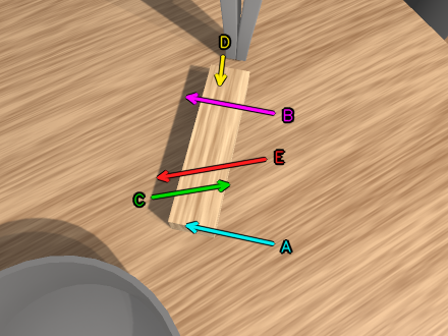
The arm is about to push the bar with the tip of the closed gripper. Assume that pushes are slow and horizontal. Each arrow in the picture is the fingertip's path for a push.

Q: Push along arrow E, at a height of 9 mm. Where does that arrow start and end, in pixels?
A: From (265, 159) to (159, 177)

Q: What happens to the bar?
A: It slides, and turns clockwise by about 40° (seen from above).
